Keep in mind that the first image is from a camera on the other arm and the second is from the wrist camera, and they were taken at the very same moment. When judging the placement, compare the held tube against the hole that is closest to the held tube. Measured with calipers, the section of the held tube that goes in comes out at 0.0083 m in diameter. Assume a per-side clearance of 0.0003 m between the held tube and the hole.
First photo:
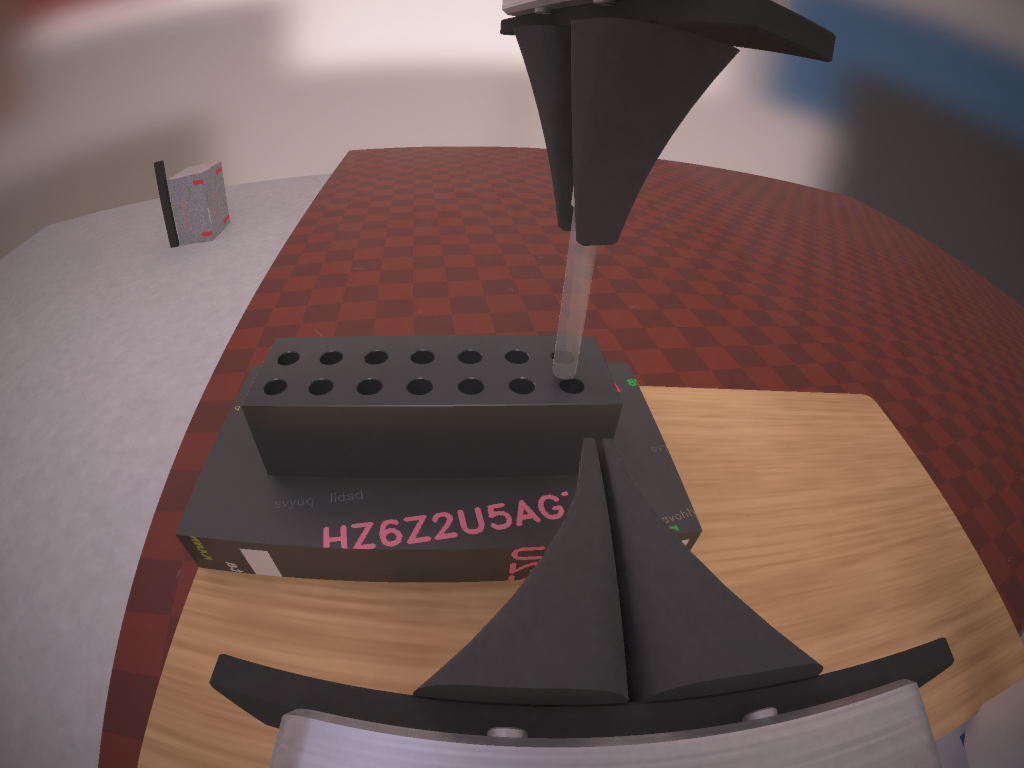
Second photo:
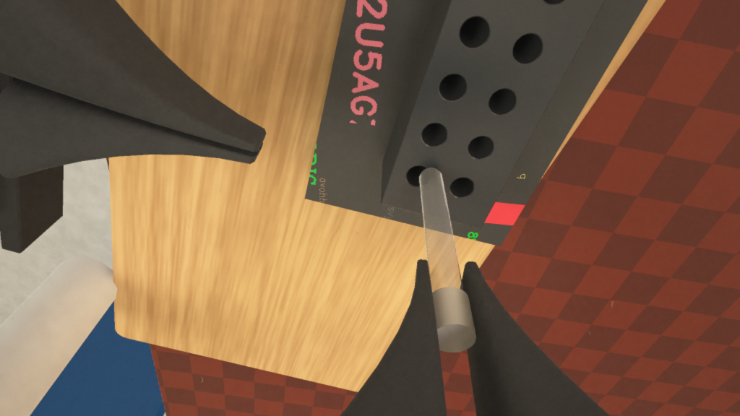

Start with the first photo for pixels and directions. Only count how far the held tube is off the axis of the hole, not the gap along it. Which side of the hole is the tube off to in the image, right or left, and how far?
Left, 3 mm
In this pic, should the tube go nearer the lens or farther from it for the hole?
Nearer
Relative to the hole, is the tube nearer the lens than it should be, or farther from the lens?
Farther
